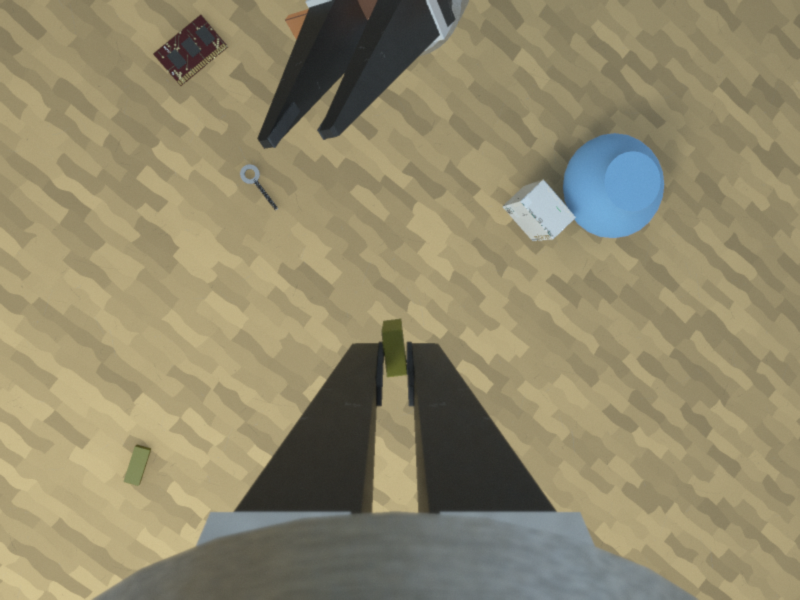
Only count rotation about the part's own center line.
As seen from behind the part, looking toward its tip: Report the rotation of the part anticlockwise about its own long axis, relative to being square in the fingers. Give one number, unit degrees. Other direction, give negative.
+7

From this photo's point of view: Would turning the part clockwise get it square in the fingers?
yes
